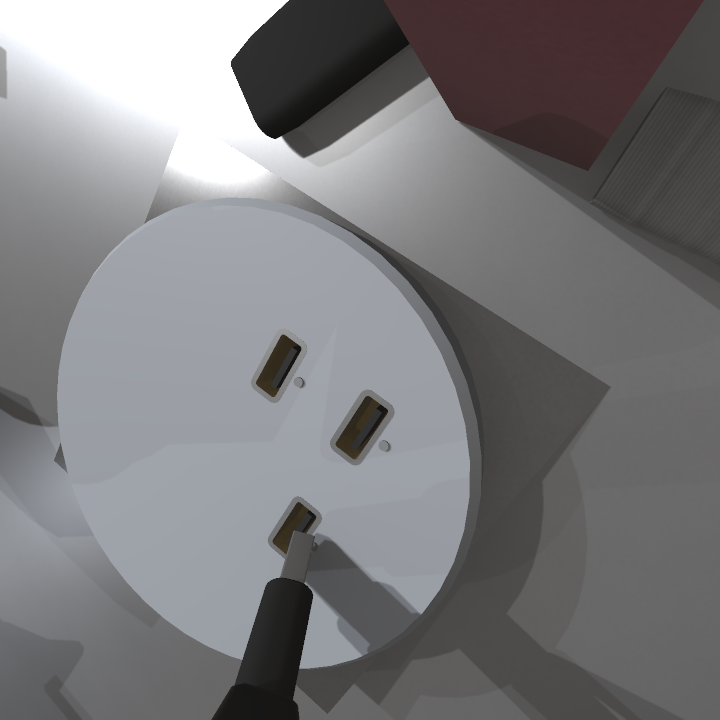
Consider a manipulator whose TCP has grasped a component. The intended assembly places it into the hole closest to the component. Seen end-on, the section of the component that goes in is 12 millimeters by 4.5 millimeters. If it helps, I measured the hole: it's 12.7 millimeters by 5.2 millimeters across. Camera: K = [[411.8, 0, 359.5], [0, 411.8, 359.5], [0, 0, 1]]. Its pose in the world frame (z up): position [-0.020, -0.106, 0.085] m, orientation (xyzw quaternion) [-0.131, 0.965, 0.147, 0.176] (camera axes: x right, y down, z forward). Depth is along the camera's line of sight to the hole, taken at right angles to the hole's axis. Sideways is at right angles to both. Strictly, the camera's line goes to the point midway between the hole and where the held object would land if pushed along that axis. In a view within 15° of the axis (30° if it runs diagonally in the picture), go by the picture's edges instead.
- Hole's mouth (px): (293,529)
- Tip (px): (298,551)
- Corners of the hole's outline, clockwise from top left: (298,500), (317,516), (289,557), (271,541)
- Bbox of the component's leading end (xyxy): [282, 529, 315, 572]
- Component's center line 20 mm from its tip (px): (272,654)
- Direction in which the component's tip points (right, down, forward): [0.09, -0.43, 0.90]
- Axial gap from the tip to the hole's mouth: 2 mm
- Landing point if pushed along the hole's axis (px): (302,546)
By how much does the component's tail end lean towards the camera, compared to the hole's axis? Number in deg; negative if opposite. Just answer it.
-6
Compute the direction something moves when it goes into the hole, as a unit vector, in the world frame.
[0.03, 0.11, -0.99]
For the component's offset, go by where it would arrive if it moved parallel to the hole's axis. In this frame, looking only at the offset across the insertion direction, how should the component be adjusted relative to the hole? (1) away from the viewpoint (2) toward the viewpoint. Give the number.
2
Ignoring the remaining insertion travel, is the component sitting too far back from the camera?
Yes.
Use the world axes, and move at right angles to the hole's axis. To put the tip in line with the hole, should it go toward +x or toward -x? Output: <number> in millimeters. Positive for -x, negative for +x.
-3
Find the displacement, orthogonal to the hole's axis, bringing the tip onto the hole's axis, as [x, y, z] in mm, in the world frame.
[2.8, -2.9, -0.2]
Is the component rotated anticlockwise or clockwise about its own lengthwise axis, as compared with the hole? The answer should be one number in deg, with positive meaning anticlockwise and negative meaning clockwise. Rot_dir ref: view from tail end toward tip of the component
13
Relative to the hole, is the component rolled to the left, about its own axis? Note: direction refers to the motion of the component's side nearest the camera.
Yes
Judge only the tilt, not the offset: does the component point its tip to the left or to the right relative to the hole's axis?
Left
